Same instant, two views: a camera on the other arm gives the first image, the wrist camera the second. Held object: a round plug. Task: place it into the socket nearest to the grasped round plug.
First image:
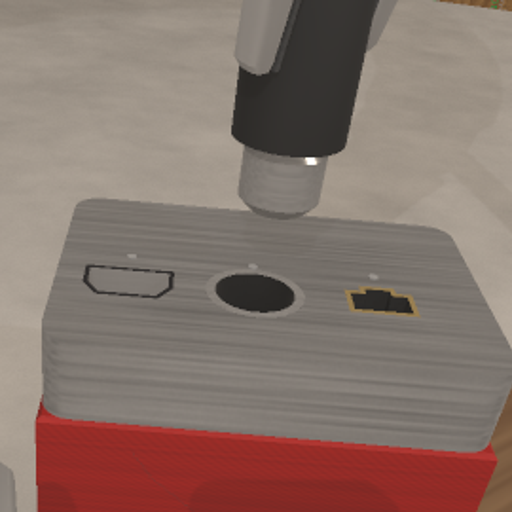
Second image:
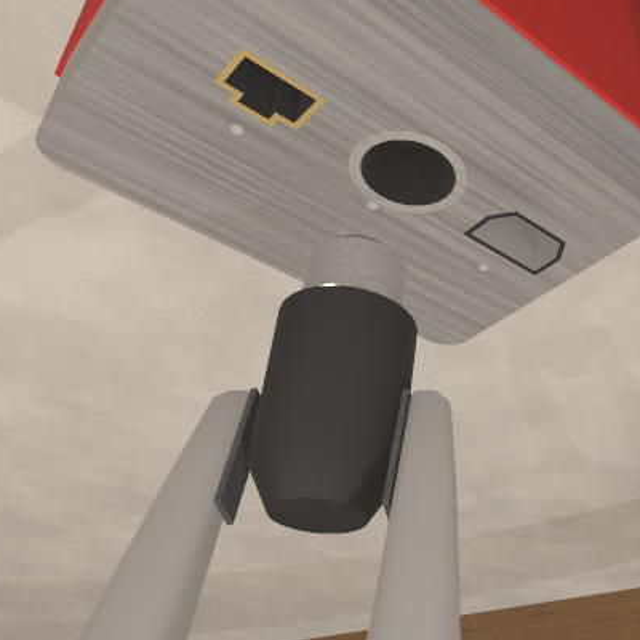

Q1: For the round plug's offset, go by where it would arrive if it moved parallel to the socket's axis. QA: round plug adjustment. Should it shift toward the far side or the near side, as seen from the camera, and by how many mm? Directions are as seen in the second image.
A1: Near side, 6 mm
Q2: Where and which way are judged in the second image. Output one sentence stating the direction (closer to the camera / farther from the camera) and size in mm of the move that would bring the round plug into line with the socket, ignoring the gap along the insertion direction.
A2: Move it 6 mm closer to the camera.
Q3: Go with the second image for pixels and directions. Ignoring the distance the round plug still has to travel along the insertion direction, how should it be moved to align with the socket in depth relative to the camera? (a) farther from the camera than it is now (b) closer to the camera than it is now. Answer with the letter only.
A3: b
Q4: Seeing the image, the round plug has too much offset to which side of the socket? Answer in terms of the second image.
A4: The left
